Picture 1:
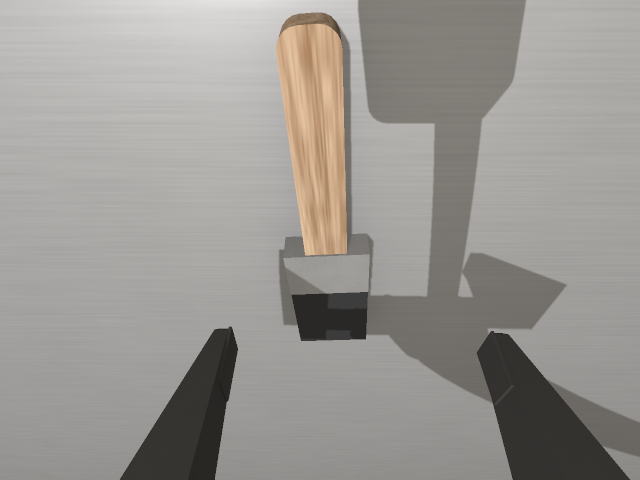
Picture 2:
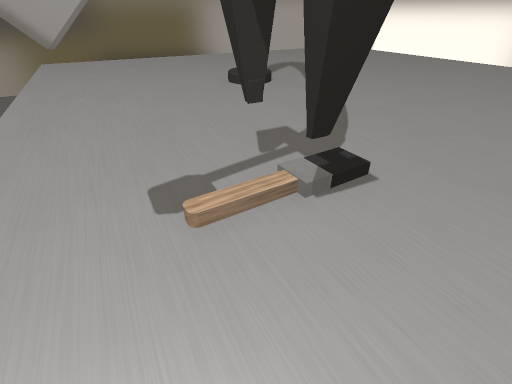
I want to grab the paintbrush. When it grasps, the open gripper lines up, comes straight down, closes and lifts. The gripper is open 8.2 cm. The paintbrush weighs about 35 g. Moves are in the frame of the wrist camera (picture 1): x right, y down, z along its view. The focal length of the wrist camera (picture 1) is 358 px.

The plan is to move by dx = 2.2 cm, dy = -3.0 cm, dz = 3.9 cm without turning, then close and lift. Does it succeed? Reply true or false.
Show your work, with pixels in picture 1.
Open fingertips: [306, 245] and [492, 249]
Their height above the table: 0.7 cm
Way in: a finger hits the paintbrush at [305, 256].
Answer: false
